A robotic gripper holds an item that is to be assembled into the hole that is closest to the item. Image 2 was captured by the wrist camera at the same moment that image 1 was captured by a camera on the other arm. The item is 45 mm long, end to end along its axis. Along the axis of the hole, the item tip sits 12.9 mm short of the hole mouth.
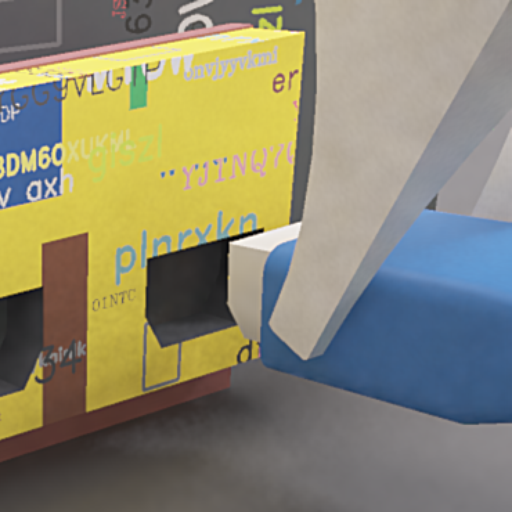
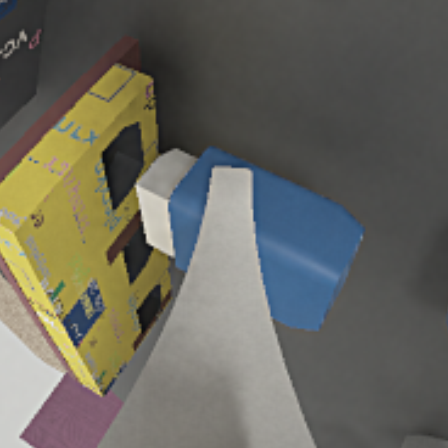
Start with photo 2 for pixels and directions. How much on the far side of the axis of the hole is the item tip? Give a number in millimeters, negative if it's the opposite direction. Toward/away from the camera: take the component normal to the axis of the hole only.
-4.6
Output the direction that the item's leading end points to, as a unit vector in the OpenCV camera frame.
[-0.85, -0.40, 0.35]
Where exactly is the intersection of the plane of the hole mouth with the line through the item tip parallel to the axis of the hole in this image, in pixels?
(113, 169)
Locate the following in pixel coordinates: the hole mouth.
(125, 164)
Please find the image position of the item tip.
(159, 192)
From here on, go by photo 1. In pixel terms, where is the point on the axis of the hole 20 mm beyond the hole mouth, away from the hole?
(307, 321)
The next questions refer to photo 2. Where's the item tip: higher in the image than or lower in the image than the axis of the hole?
Lower
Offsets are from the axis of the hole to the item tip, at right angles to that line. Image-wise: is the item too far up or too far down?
Too far down
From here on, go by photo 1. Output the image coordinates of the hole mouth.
(204, 290)
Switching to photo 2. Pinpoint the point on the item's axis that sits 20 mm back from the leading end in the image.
(236, 231)
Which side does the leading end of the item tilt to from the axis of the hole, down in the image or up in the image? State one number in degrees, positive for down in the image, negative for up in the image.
-0.7
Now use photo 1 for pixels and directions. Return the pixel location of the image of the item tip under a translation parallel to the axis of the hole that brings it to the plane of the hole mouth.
(219, 257)
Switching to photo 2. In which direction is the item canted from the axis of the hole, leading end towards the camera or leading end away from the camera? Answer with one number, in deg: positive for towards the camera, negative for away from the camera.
-2.4
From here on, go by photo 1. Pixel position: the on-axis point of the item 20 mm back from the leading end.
(405, 301)
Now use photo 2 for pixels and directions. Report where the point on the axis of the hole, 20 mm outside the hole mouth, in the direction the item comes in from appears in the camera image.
(196, 198)
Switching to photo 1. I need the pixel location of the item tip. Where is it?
(285, 275)
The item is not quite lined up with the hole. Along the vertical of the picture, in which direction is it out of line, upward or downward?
Upward
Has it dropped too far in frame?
No
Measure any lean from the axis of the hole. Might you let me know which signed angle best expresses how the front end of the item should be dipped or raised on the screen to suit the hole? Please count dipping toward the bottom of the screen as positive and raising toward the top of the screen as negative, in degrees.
-2.4°
